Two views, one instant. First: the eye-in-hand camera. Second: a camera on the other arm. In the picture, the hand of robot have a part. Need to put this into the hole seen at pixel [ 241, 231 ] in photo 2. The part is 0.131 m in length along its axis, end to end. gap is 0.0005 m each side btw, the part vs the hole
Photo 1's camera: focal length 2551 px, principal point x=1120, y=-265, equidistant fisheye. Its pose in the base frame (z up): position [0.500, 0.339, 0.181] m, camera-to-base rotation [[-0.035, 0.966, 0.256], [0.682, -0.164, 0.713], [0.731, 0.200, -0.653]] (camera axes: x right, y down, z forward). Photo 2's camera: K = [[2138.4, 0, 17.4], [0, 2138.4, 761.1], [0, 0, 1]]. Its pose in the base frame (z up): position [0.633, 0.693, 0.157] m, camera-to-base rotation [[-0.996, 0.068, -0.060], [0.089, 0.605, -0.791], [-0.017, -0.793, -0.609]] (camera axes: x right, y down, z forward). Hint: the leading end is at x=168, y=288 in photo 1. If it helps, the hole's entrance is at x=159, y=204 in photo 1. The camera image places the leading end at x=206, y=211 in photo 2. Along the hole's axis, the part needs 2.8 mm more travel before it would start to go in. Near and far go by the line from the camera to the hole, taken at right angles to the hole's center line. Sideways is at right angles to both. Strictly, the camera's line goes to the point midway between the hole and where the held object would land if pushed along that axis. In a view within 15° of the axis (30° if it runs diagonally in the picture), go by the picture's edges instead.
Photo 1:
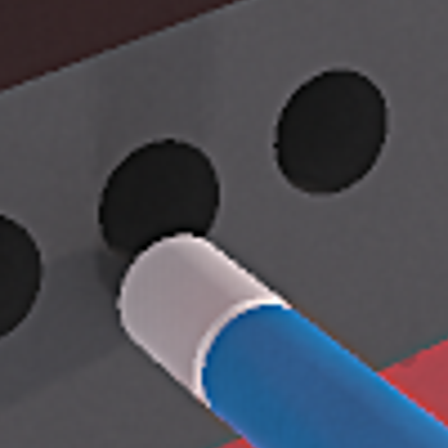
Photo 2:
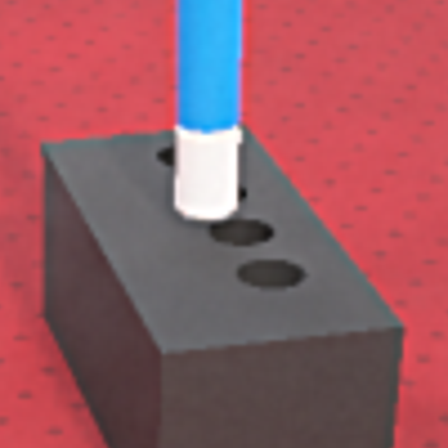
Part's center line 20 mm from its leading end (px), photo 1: x=311, y=408
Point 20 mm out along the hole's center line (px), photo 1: x=300, y=311
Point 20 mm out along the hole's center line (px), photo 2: x=247, y=95
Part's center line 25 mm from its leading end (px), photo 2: x=209, y=36
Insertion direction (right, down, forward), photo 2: [0.02, 0.79, 0.61]
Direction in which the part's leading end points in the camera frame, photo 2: [0.04, 0.79, 0.61]
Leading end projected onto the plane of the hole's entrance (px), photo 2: x=205, y=229
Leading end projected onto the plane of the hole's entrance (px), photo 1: x=150, y=273
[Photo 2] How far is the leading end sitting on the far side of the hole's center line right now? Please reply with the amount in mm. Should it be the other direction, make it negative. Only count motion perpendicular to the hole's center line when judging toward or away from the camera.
0.4
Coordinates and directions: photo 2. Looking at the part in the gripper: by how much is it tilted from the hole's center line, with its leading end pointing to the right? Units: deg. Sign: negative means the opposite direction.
1
